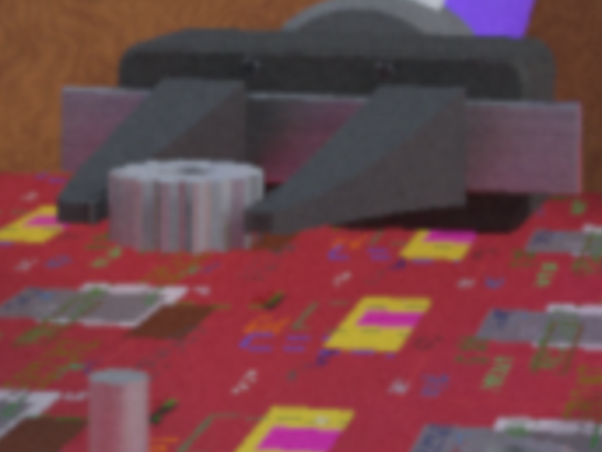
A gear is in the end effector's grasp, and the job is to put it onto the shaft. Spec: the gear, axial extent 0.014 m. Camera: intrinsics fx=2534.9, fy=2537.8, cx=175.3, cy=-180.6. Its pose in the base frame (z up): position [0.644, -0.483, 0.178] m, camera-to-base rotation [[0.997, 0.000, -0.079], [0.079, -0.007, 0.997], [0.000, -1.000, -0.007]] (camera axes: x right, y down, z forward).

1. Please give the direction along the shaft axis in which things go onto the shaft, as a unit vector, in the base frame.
[0.00, 0.00, -1.00]

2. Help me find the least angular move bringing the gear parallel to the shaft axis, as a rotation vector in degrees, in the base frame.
[0, 0, 0]

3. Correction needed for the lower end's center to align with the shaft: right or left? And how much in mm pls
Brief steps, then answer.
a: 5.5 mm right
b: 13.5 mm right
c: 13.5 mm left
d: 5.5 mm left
Lower end at (185, 239), shaft at (118, 376)
Gap along the axis ≈ 23.2 mm
Pushed straight on, it lands at (185, 353)
Its miss has a component of 67.3 px right
Scale that way ≈ 4.99 px/mm
Offset = 67.3 / 4.99 = 13.5 mm
Answer: c

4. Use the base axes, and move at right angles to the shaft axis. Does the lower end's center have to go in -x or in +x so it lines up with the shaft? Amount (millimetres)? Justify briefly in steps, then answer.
Move right ≈ -13.5 mm, along [1.00, 0.09, 0.00]
Move away from the camera ≈ -21.0 mm, along [-0.09, 1.00, 0.00]
x: -13.5 × 1.0 + -21.0 × -0.09 = -11.6 mm
Answer: -x, 11.6 mm

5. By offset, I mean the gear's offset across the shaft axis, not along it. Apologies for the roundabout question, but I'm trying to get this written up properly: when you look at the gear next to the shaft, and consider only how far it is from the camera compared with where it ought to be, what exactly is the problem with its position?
It's too far from the camera

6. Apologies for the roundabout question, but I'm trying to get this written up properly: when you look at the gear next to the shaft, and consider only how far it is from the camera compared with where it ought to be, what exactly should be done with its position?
Move it closer to the camera
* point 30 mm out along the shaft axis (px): (118, 223)
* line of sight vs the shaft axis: 77 degrees
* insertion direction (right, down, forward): [0.00, 1.00, 0.01]
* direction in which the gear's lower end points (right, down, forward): [0.00, 1.00, 0.01]
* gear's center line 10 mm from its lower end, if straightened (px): (185, 190)
